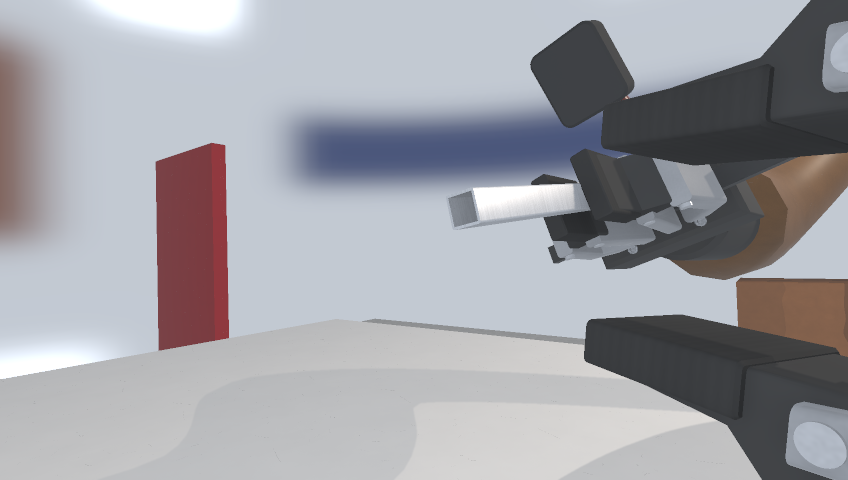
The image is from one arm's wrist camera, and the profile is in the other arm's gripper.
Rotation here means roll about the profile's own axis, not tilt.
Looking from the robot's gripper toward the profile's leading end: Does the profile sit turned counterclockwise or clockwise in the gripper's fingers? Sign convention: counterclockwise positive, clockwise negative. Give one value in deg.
13
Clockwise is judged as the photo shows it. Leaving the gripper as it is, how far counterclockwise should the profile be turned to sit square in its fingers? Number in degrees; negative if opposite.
13
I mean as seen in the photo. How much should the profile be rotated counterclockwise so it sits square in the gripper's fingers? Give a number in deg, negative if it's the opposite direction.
13
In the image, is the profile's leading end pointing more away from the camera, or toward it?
Toward
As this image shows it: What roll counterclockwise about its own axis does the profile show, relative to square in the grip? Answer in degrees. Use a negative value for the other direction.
-13
